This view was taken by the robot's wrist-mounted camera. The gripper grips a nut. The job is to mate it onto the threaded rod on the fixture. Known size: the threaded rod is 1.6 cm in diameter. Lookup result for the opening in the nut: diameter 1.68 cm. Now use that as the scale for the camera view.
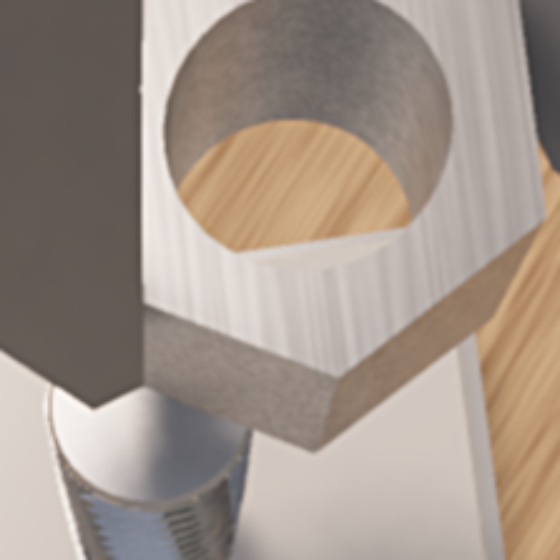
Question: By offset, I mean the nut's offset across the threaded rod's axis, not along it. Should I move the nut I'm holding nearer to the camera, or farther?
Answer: I should move it nearer.

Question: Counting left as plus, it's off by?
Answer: -8.7 mm
